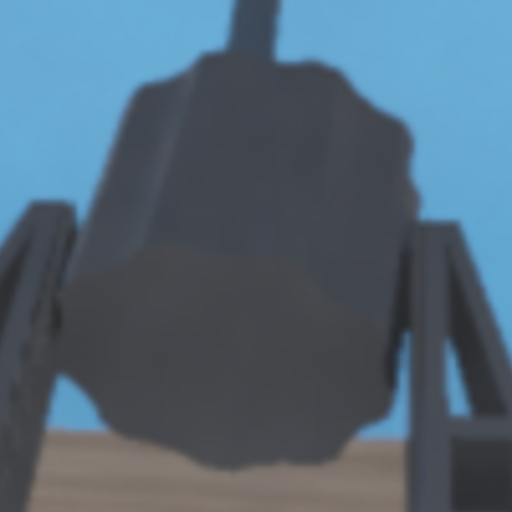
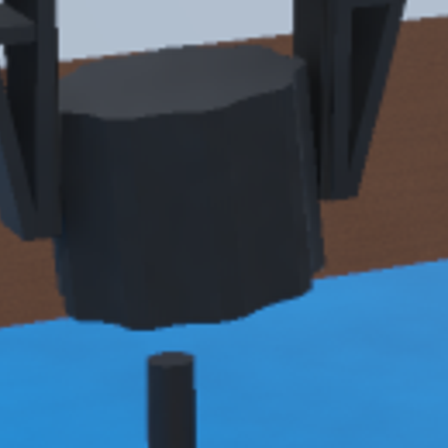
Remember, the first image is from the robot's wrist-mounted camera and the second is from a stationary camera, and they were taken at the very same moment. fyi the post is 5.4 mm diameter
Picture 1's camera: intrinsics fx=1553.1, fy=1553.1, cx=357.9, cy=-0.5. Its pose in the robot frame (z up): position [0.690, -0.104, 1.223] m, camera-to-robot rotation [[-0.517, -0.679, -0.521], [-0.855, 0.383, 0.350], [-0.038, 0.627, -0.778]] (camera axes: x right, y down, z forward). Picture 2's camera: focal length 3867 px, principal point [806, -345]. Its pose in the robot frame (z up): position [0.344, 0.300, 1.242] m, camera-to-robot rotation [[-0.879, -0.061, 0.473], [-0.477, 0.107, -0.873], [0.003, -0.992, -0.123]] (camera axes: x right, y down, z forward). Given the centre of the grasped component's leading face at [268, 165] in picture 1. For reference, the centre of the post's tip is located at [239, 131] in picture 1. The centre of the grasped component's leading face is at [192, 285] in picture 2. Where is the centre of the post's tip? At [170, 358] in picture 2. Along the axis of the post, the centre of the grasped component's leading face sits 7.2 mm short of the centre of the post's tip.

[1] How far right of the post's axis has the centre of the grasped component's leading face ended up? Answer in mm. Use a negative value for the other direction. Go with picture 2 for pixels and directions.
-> 3

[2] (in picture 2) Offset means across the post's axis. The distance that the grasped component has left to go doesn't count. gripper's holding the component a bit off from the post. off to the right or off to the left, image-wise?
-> to the right

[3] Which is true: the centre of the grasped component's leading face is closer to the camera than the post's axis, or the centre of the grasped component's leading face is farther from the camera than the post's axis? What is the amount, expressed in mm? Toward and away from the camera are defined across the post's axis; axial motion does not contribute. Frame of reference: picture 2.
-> Farther, 4 mm

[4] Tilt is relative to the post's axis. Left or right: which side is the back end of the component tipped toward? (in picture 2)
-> Left

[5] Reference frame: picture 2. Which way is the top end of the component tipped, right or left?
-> It's tipped left.
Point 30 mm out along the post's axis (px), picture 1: [204, 374]
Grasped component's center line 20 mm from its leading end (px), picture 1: [229, 329]
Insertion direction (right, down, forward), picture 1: [0.04, -0.63, 0.78]
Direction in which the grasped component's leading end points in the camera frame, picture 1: [0.12, -0.62, 0.78]
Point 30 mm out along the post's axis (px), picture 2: [165, 95]
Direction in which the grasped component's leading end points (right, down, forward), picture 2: [0.07, 0.98, 0.16]
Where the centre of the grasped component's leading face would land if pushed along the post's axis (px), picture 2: [193, 348]
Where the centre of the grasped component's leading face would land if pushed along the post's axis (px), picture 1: [274, 114]

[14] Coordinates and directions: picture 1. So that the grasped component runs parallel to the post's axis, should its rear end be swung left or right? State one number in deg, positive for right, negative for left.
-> 5

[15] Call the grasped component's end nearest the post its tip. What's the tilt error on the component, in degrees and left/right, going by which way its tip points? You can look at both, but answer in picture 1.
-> 5° right
